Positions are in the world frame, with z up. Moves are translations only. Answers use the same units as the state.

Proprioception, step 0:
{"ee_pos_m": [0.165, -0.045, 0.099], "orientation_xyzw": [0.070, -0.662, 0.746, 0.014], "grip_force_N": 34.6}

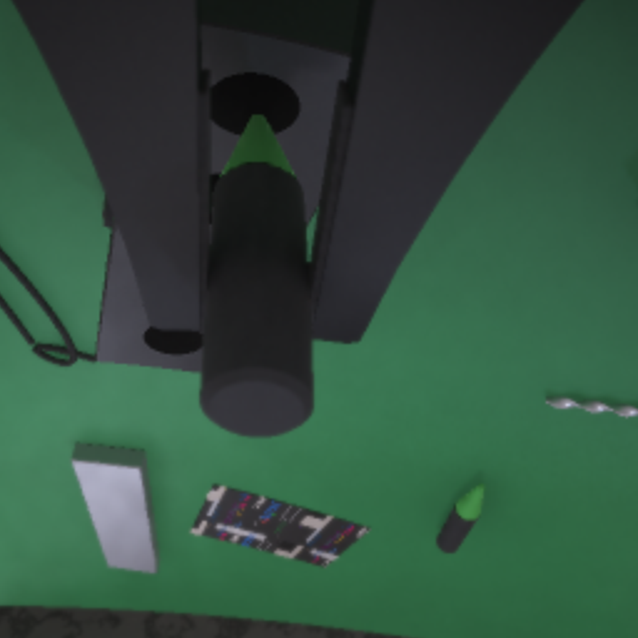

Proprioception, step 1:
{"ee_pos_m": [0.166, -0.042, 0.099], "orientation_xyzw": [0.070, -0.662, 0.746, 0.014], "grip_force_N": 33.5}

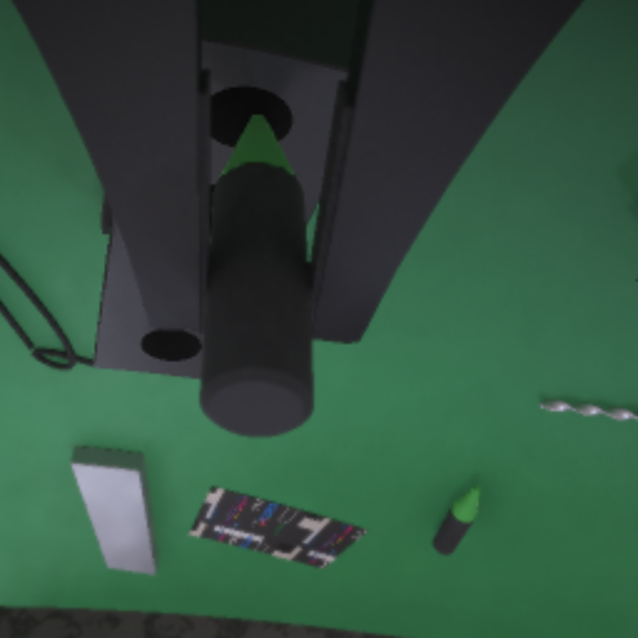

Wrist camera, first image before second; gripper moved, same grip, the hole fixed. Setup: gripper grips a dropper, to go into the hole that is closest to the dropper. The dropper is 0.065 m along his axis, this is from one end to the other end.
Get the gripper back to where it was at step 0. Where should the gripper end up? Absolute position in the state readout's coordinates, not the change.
[0.165, -0.045, 0.099]
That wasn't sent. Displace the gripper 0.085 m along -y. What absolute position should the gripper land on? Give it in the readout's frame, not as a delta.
[0.166, -0.127, 0.099]
